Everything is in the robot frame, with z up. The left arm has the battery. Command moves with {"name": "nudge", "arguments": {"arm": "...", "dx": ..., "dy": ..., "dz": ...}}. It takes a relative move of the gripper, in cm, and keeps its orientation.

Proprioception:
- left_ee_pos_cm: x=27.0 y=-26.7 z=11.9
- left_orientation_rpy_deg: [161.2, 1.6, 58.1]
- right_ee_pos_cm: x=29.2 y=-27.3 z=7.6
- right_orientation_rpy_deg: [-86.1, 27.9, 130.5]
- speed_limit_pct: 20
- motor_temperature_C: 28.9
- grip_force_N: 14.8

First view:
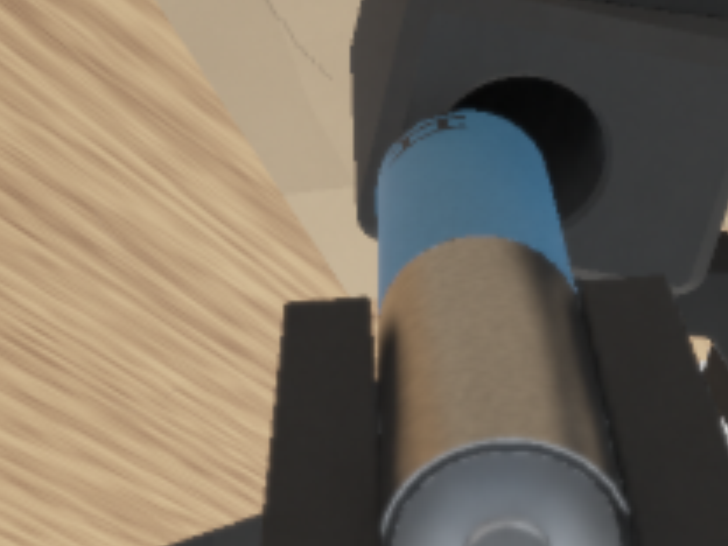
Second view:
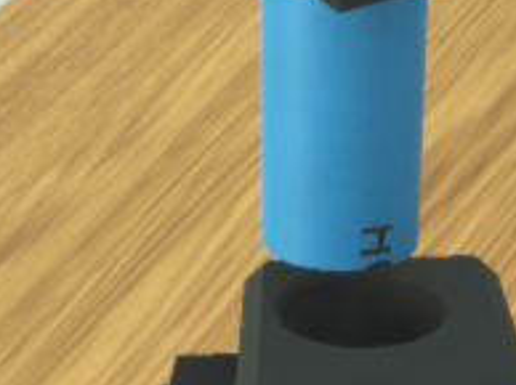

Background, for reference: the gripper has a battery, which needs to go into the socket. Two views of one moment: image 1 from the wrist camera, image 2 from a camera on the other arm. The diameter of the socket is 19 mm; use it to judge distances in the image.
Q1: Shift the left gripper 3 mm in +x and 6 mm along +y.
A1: {"name": "nudge", "arguments": {"arm": "left", "dx": 0.3, "dy": 0.6, "dz": 0.0}}
